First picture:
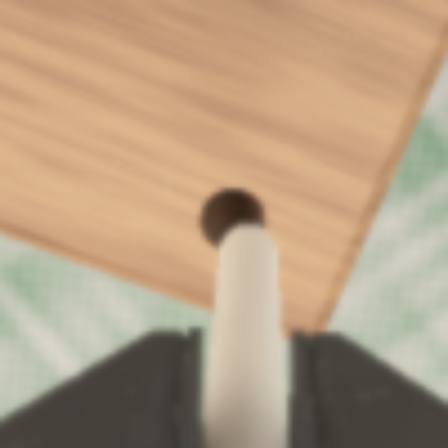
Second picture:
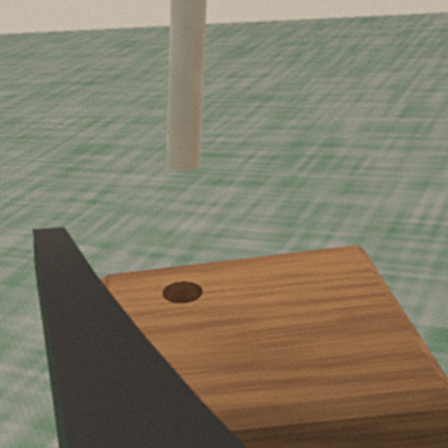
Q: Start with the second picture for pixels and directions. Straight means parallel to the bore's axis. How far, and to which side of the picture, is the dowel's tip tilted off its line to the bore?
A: 6° to the left
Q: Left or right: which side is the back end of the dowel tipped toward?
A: Right
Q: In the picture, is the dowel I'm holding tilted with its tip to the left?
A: Yes
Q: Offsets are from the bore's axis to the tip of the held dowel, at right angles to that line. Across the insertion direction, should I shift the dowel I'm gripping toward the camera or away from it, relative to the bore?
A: I should shift it away from the camera.
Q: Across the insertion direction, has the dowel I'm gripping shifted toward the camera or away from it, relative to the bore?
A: It has shifted toward the camera.
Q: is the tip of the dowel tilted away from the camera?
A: yes
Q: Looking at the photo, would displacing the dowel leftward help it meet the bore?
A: Yes
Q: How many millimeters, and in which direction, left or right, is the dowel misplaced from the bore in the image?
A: 2.1 mm, right
